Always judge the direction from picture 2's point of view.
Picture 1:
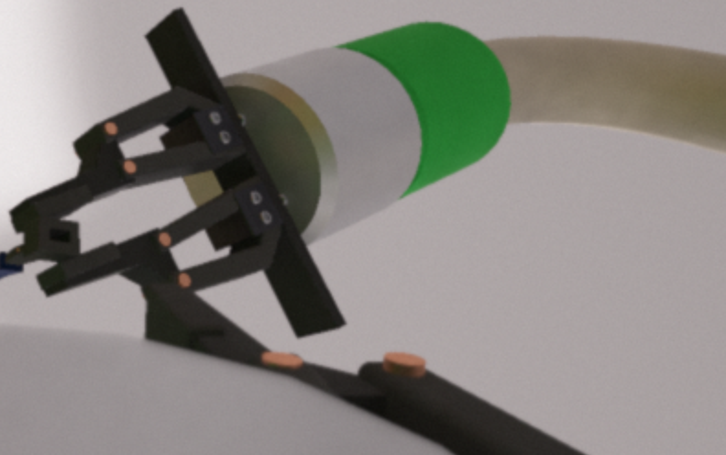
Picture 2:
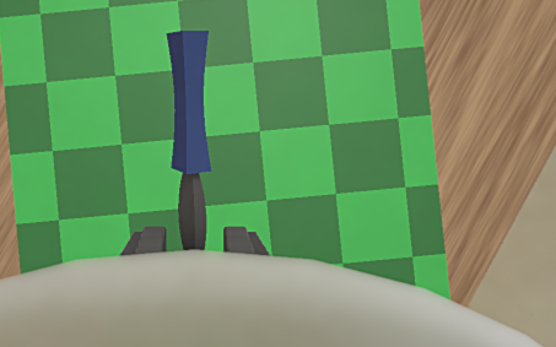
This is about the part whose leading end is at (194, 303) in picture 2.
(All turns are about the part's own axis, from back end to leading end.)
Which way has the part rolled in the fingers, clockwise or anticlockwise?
Anticlockwise
